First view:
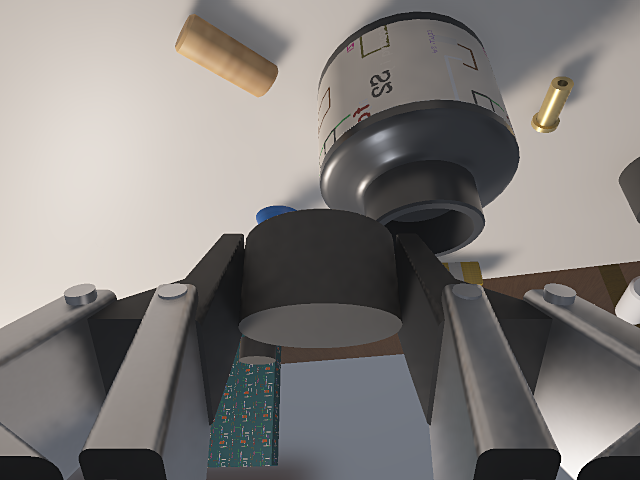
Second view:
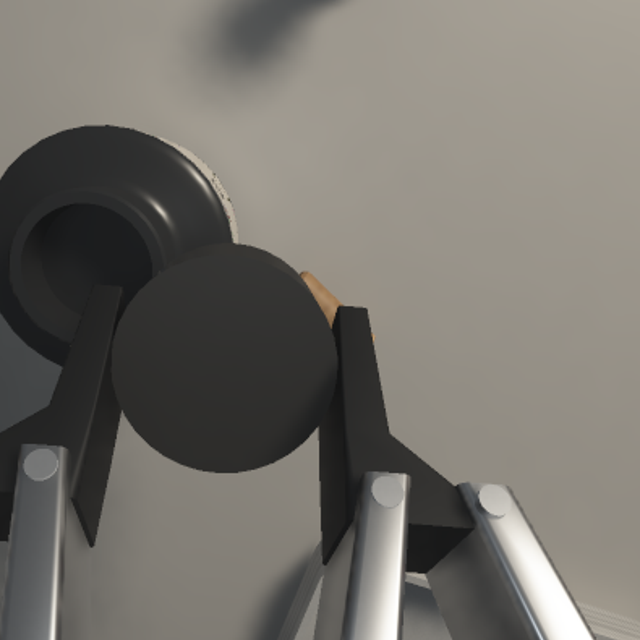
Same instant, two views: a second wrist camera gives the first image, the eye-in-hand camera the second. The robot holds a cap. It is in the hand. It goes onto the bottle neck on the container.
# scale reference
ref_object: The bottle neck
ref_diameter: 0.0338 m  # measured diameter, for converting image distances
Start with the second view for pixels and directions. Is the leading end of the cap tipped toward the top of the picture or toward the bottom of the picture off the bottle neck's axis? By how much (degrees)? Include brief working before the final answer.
Leading end at (228, 337)
20 mm back along its center line: (224, 365)
If it were straight, that would be at (223, 368)
The difference has a component of 3.1 px toward the top of the picture
At about 5.63 px/mm, that's 3.1 / 5.63 = 0.6 mm
Its rear end leans asin(0.6 / 20) = 2° that way, so its leading end points toward the bottom of the picture
Answer: 2° down
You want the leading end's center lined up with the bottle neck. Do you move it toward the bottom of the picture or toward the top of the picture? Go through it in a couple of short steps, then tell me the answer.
Leading end at (228, 337), bottle neck at (86, 270)
Gap along the axis ≈ 8.5 mm
Pushed straight on, it lands at (229, 327)
Its miss has a component of 56.6 px toward the bottom of the picture
Scale that way ≈ 4.65 px/mm
Offset = 56.6 / 4.65 = 12.2 mm
Answer: Up
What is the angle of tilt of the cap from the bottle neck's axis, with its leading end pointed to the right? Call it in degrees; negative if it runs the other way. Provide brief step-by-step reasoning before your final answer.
Leading end at (228, 337)
20 mm back along its center line: (224, 365)
If it were straight, that would be at (223, 368)
The difference has a component of 1.0 px to the right
At about 5.9 px/mm, that's 1.0 / 5.9 = 0.2 mm
Its rear end leans asin(0.2 / 20) = 1° that way, so its leading end points to the left
Answer: -1
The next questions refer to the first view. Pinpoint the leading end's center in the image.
(319, 246)
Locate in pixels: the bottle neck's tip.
(424, 235)
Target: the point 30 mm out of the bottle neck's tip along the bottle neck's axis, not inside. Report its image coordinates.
(442, 336)
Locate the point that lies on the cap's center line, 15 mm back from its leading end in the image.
(320, 302)
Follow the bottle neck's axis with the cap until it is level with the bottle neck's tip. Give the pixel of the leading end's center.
(318, 219)
